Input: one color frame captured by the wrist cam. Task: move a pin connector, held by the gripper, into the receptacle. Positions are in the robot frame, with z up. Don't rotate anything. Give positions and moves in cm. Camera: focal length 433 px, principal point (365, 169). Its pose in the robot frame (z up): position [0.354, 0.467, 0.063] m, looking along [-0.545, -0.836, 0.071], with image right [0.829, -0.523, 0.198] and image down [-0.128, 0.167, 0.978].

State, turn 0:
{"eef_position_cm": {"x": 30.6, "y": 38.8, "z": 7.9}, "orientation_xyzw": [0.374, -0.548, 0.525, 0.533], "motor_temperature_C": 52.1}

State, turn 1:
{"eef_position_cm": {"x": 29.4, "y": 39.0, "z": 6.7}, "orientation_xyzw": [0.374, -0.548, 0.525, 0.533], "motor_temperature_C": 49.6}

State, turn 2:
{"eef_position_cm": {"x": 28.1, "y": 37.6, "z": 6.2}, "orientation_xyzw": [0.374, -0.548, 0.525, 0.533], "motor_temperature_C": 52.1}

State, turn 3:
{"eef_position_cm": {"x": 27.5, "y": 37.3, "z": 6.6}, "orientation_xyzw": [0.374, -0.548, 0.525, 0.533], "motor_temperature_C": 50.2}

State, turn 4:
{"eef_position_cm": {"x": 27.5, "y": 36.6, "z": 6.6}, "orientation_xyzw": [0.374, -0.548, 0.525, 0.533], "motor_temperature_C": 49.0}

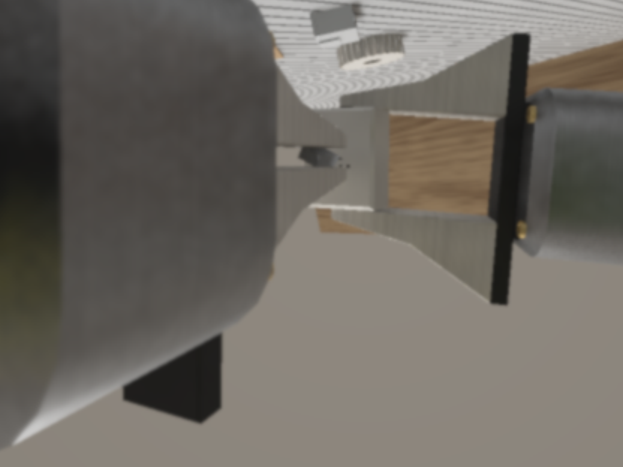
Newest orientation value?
[0.374, -0.548, 0.525, 0.533]

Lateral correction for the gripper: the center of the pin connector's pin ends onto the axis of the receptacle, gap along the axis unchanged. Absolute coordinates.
{"x": 27.5, "y": 36.6, "z": 6.9}

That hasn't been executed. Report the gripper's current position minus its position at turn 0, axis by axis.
{"x": -3.1, "y": -2.2, "z": -1.3}
